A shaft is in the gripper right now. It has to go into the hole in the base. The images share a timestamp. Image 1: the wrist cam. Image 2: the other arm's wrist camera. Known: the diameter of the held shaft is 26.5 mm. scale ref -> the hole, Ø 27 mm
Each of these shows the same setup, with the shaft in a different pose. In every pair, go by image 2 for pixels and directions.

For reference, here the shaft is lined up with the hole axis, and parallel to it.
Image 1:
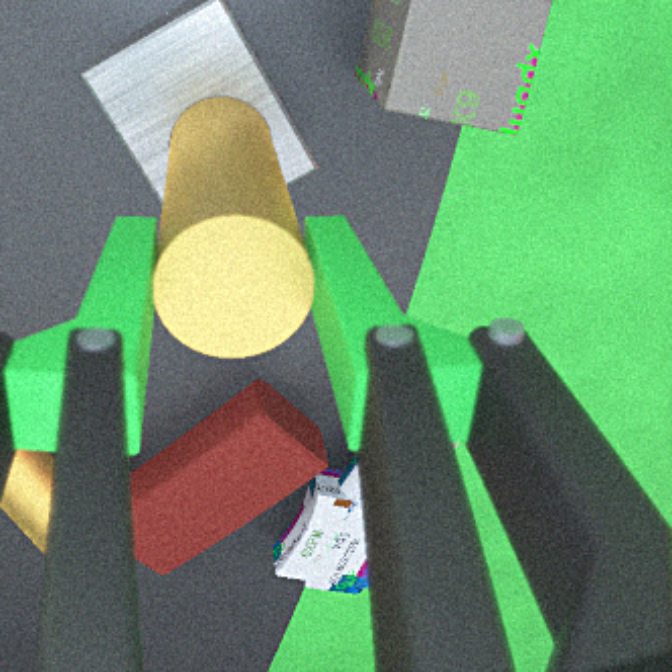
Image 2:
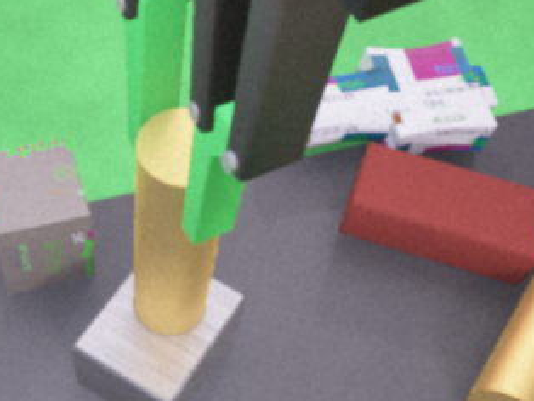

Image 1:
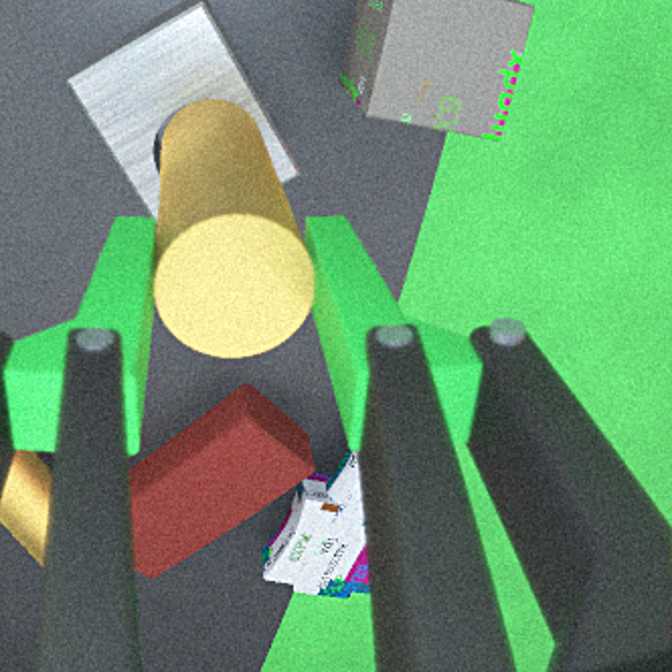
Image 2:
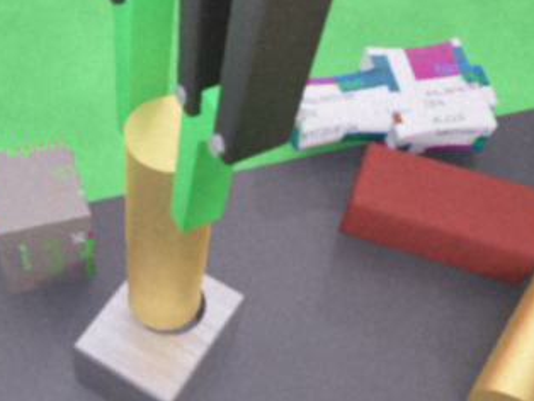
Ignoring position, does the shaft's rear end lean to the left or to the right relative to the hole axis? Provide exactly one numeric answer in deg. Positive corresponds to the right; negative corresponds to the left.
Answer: -1

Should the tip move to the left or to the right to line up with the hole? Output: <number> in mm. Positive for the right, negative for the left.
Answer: 2.3
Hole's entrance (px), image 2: (169, 303)
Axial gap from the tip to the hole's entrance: 1.3 mm

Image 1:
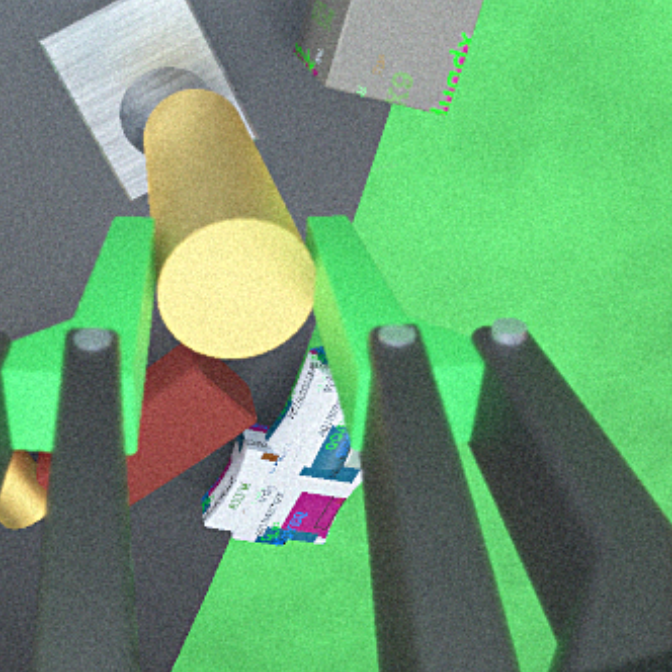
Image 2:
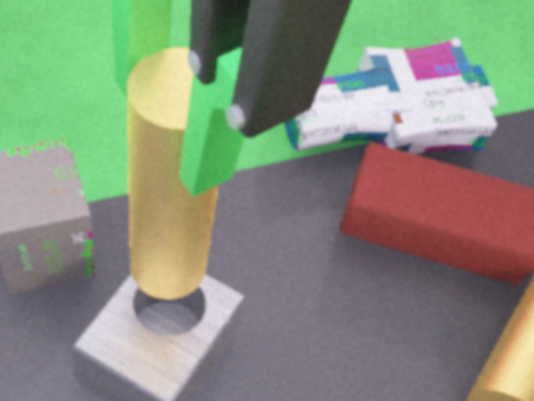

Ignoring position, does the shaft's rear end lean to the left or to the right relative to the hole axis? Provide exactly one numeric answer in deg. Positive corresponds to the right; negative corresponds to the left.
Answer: -1

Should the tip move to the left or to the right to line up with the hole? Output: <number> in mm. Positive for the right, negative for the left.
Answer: 1.9
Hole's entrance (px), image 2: (169, 303)
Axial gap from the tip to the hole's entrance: 15.1 mm

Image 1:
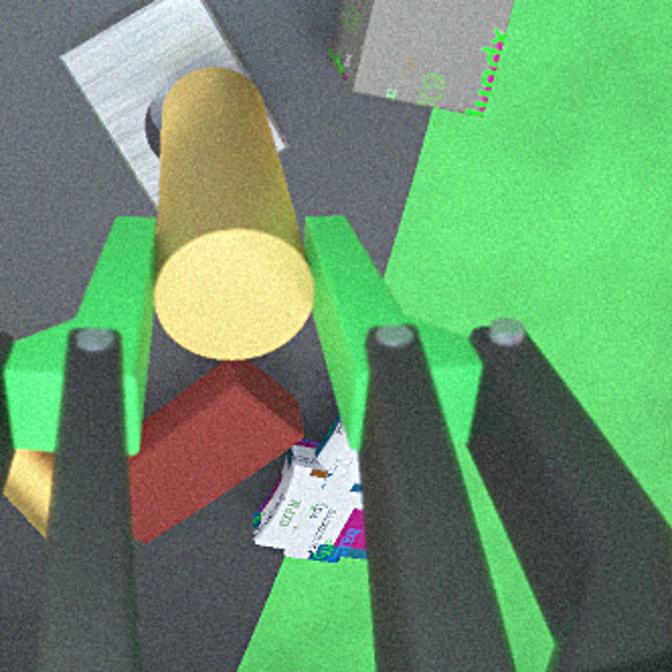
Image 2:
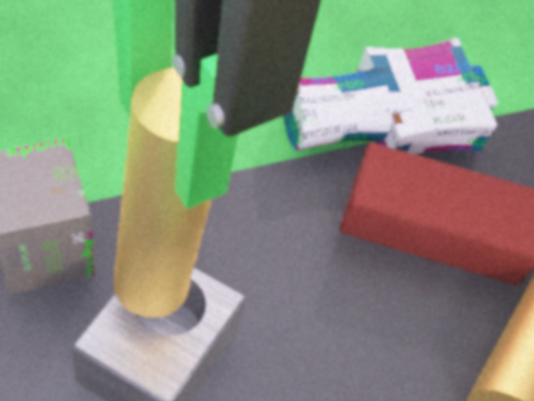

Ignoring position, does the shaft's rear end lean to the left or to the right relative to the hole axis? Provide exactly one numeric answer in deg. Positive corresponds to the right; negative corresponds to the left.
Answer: 4

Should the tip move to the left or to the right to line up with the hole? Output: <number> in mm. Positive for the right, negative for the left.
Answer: 7.3
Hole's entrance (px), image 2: (169, 303)
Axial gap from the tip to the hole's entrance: 8.6 mm

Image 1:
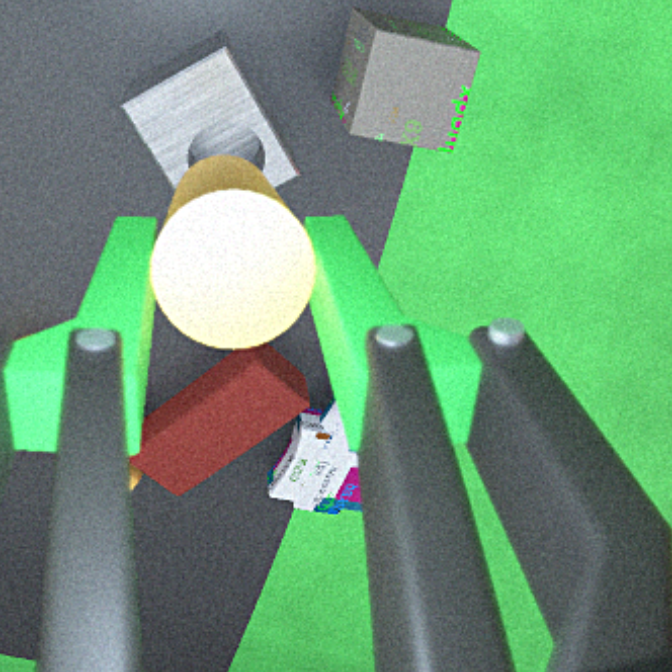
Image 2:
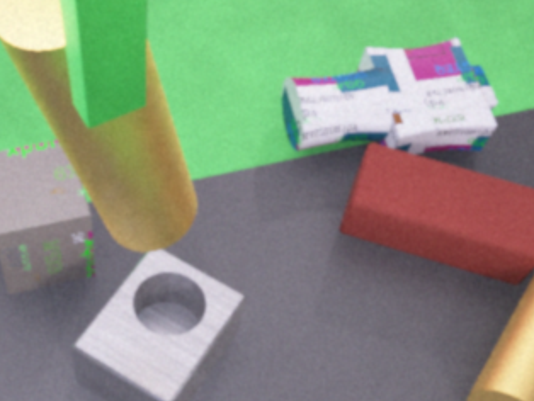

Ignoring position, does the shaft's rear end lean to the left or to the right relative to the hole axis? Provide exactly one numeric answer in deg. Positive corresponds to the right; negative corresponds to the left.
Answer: -14

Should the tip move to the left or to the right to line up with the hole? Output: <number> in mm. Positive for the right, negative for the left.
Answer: 8.3
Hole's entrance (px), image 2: (169, 303)
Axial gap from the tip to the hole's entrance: 64.7 mm
